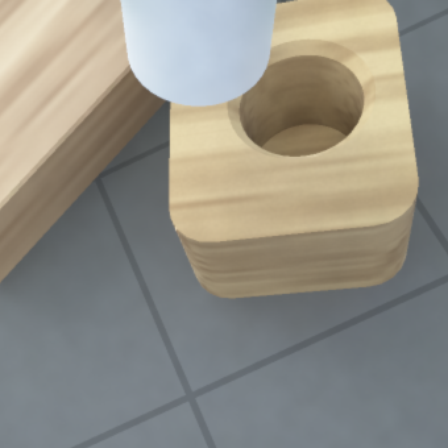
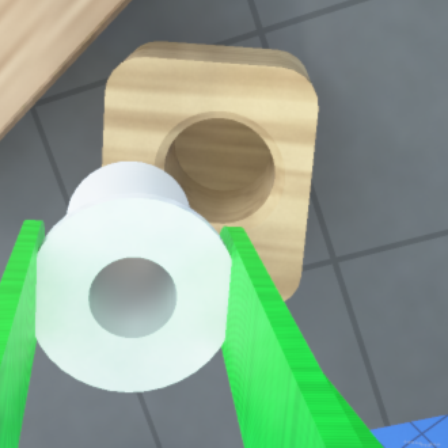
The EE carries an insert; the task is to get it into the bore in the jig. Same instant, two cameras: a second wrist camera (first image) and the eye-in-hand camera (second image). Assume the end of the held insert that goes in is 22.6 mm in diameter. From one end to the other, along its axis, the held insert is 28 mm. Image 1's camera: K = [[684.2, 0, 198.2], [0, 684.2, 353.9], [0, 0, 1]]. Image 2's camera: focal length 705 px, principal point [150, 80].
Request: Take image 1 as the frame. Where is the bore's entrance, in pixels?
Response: [300, 97]

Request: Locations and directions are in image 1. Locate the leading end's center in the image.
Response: [198, 48]

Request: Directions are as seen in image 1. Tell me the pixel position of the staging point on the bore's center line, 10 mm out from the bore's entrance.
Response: [296, 56]

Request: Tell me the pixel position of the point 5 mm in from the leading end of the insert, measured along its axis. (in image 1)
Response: [198, 23]

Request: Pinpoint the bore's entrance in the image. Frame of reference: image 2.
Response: [218, 174]

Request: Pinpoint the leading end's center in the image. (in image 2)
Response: [128, 220]

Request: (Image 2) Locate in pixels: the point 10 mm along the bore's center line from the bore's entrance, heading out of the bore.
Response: [216, 191]

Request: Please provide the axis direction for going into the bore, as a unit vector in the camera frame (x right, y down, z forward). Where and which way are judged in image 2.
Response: [0.14, -0.19, 0.97]

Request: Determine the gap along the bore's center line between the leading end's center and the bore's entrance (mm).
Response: 18.9 mm

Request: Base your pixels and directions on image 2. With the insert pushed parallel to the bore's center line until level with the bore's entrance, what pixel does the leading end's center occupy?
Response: [144, 185]

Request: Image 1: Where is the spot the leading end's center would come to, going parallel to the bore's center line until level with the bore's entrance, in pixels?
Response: [218, 125]

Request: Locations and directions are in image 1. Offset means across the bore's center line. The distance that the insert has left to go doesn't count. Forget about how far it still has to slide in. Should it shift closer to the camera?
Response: No

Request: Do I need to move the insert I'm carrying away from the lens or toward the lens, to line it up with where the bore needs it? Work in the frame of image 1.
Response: I need to move it away from the lens.

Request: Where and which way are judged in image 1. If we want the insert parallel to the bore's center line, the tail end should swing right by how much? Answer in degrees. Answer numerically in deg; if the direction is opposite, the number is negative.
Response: -11

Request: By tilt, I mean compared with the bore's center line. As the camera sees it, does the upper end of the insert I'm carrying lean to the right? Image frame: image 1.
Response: Yes

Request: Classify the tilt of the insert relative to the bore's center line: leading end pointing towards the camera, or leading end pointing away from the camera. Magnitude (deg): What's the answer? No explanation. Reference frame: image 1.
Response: Away, 1°
